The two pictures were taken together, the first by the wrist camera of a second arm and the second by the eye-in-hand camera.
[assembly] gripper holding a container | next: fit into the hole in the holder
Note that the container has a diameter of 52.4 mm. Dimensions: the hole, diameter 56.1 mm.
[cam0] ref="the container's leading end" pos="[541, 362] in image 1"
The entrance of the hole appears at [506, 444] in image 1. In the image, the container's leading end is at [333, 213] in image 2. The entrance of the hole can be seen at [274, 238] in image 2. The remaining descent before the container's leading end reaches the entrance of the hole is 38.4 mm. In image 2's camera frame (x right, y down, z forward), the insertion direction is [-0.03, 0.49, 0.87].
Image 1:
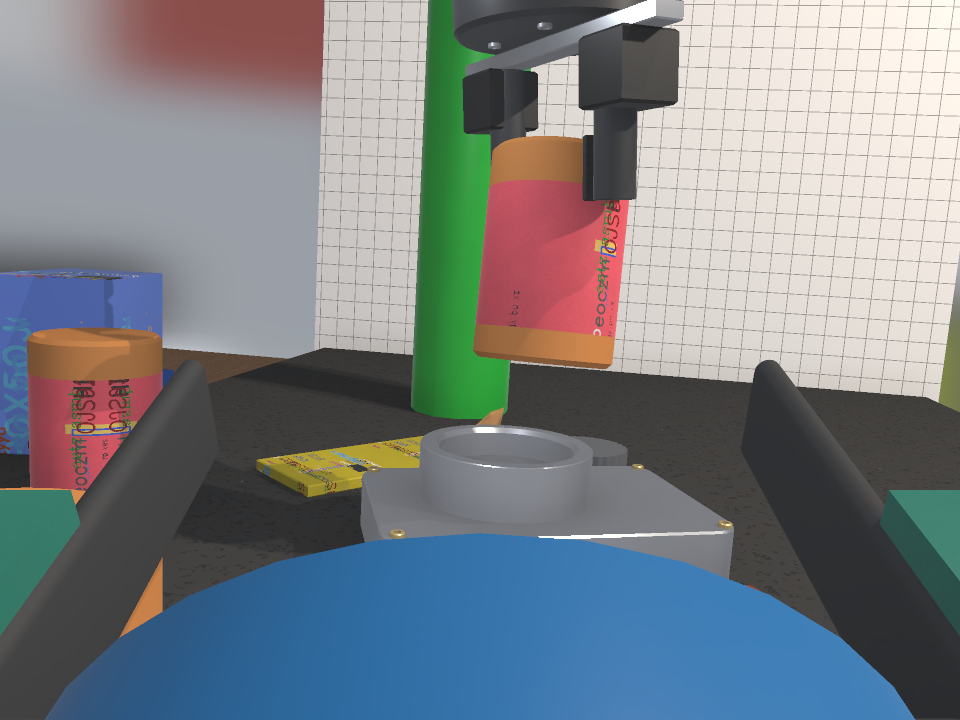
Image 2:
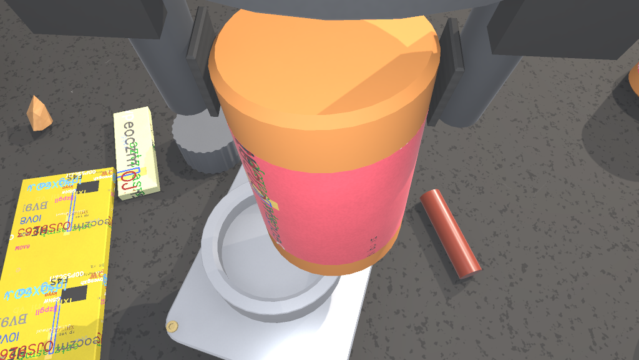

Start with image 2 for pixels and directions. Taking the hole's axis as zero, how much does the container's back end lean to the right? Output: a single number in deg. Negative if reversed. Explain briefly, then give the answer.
Bottom at [333, 213]
50 mm back along its center line: [327, 125]
If it were straight, that would be at [342, 138]
The difference has a component of 13.0 px to the left
At about 3.53 px/mm, that's 13.0 / 3.53 = 3.7 mm
Its back end leans asin(3.7 / 50) = 4° that way, so its bottom points to the right
=> -4
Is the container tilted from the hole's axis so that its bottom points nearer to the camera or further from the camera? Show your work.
Bottom at [333, 213]
50 mm back along its center line: [327, 125]
If it were straight, that would be at [342, 138]
The difference has a component of 14.8 px further from the camera
At about 2.88 px/mm, that's 14.8 / 2.88 = 5.1 mm
Its back end leans asin(5.1 / 50) = 6° that way, so its bottom points nearer to the camera
=> Nearer
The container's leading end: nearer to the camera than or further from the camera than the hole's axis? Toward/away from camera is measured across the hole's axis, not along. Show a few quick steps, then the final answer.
Image 2: bottom at [333, 213], hole at [274, 238]
Image 1: bottom at [541, 362], hole at [506, 444]
Let g be the gap along the axis, d the offset away from image 2's camera, and s the offset to the right in image 2
s ≈ 26.0 mm
In image 2 it looks 3.8 mm out along the axis: 0.37 g + 0.91 d - 0.17 s = 3.8
In image 1 it looks 31.4 mm out along the axis: 0.97 g + 0.15 d - 0.19 s = 31.4
Solving: g = 38.5 mm, d = -6.6 mm
=> Nearer
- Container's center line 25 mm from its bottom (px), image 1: [548, 296]
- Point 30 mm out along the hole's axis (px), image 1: [511, 372]
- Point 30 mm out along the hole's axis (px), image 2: [269, 212]
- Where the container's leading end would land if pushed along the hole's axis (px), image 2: [329, 247]
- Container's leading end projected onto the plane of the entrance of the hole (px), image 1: [534, 461]
